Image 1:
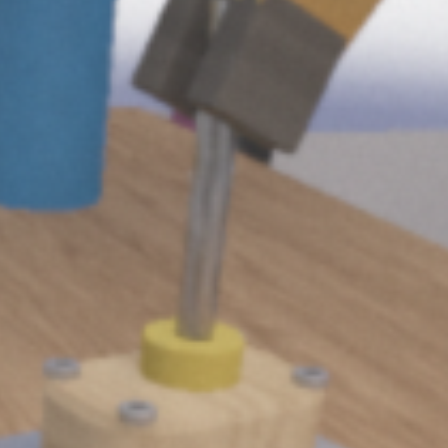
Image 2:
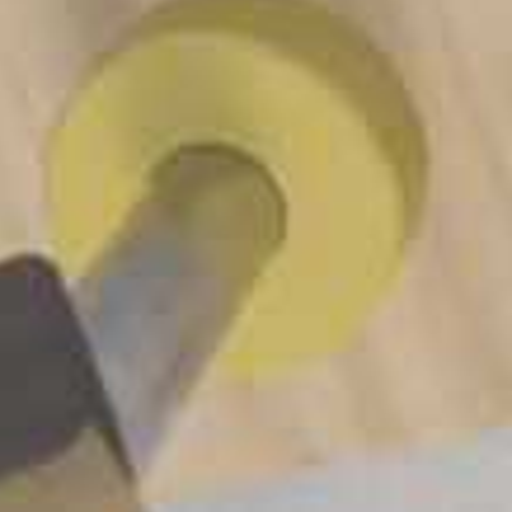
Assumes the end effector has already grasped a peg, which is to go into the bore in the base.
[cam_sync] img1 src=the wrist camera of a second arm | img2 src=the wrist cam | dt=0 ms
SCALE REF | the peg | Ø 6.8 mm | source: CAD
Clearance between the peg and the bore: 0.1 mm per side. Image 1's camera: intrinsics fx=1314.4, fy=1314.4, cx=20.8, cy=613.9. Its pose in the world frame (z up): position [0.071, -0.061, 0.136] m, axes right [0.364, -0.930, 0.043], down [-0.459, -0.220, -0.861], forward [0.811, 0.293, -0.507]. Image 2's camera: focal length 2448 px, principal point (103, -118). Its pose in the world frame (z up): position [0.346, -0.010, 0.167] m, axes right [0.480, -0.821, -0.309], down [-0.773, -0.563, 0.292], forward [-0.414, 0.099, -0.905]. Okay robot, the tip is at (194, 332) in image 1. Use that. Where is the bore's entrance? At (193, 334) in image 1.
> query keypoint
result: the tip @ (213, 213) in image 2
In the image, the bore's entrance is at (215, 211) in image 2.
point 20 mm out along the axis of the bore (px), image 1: (207, 216)
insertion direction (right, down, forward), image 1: [-0.04, 0.86, 0.51]
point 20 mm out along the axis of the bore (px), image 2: (82, 416)
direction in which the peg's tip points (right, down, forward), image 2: [0.31, -0.29, 0.91]
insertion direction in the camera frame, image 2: [0.31, -0.29, 0.91]
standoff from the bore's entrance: 0.3 mm
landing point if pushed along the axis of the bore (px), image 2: (215, 210)
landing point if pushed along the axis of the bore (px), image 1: (193, 334)
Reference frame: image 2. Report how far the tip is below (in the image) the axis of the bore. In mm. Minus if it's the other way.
0.0
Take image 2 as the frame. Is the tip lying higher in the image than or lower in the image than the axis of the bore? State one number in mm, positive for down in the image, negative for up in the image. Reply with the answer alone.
0.0
